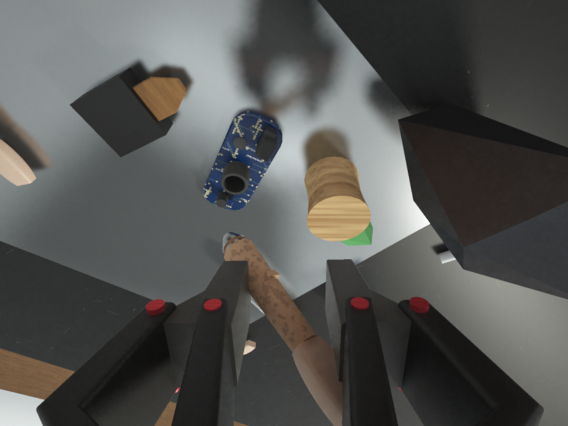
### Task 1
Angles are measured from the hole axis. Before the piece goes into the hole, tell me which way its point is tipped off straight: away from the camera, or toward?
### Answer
Away
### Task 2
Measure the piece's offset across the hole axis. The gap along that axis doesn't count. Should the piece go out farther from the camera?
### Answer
Yes
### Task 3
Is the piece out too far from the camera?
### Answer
No
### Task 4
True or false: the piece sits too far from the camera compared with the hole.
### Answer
False
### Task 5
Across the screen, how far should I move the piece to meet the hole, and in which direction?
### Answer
2.3 mm to the left
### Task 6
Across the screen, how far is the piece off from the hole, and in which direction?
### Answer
2.3 mm to the right
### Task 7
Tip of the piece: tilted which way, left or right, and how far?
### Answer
32° to the left
